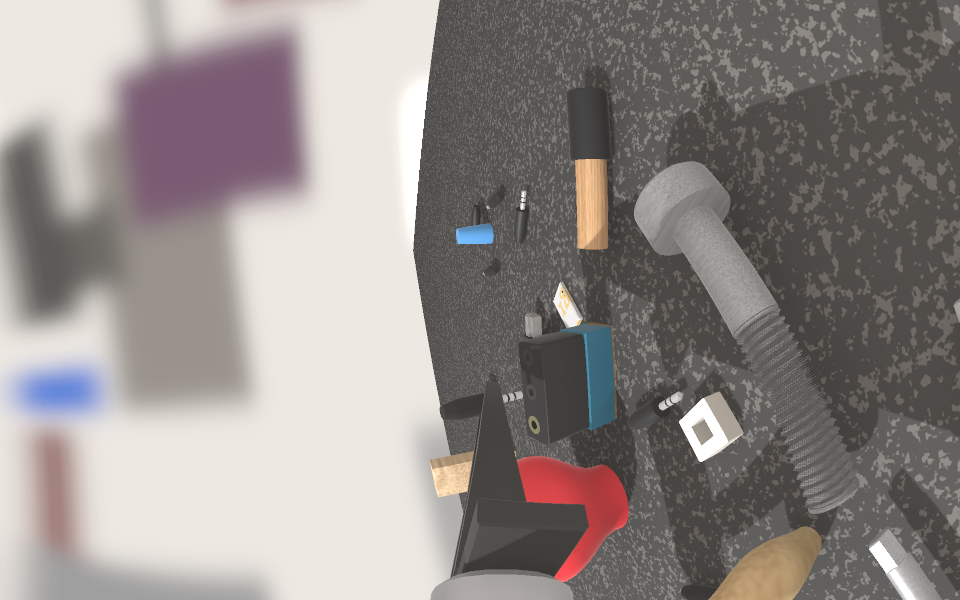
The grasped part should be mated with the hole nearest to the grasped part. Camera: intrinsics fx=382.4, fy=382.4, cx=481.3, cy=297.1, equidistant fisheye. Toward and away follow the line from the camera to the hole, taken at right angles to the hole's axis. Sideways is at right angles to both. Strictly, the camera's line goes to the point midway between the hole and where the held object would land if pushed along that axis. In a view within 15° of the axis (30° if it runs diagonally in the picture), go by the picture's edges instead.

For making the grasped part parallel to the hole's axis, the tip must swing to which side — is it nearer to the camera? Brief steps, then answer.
Tip at [521, 394]
30 mm back along its center line: [464, 408]
If it were straight, that would be at [463, 411]
The difference has a component of 1.5 px nearer to the camera
At about 0.83 px/mm, that's 1.5 / 0.83 = 1.8 mm
Its tail end leans asin(1.8 / 30) = 3° that way, so its tip points further from the camera
Answer: Yes

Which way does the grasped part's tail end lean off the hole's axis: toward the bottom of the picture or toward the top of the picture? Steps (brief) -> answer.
Tip at [521, 394]
30 mm back along its center line: [464, 408]
If it were straight, that would be at [463, 411]
The difference has a component of 3.1 px toward the top of the picture
At about 2.31 px/mm, that's 3.1 / 2.31 = 1.3 mm
Its tail end leans asin(1.3 / 30) = 2° that way, so its tip points toward the bottom of the picture
Answer: Up
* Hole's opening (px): [531, 392]
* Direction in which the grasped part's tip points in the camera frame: [0.87, -0.07, 0.49]
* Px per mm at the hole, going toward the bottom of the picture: 2.1
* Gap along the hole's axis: 4.9 mm
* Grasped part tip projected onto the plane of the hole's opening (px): [530, 391]
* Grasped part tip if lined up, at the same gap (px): [522, 394]
